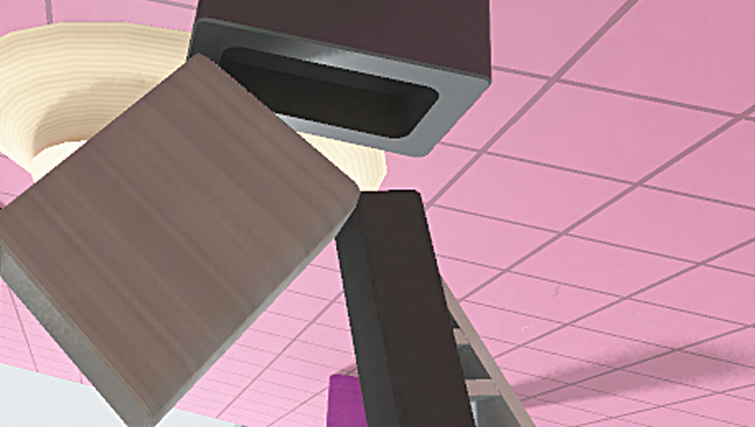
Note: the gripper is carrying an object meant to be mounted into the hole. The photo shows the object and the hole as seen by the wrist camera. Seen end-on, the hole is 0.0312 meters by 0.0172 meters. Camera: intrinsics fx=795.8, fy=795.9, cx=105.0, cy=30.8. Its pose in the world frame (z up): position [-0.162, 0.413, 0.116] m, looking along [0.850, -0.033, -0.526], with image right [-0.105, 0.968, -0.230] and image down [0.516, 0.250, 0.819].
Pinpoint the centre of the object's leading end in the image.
(266, 142)
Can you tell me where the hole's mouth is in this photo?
(318, 94)
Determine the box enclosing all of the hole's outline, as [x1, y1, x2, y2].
[208, 43, 445, 141]
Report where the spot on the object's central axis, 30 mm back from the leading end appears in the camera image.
(116, 280)
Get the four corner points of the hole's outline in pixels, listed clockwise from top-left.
(224, 43), (445, 89), (403, 141), (208, 98)
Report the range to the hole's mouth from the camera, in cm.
12.4 cm
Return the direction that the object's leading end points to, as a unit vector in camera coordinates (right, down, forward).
[0.73, -0.54, 0.42]
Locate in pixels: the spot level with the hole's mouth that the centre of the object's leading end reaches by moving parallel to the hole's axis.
(274, 86)
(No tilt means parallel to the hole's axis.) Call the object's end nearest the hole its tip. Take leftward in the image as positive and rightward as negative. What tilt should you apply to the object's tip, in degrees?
33°
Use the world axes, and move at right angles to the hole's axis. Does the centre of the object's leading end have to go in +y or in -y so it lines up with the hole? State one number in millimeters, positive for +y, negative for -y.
7
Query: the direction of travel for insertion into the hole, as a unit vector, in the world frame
[0.00, 0.00, -1.00]
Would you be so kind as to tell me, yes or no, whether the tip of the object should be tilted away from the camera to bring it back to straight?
No
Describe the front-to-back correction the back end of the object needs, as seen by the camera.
Leaning away from the camera
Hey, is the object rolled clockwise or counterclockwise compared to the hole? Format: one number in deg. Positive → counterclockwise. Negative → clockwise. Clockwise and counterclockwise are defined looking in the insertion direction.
1
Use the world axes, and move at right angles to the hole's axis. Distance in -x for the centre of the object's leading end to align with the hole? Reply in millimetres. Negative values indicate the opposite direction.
1
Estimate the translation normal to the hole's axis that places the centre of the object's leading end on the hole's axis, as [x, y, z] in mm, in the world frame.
[-0.8, 6.5, 0.0]
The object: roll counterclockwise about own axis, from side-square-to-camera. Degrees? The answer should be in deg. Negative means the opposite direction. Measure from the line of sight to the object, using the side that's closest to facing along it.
12
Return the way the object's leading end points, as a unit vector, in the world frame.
[0.00, 0.56, -0.83]
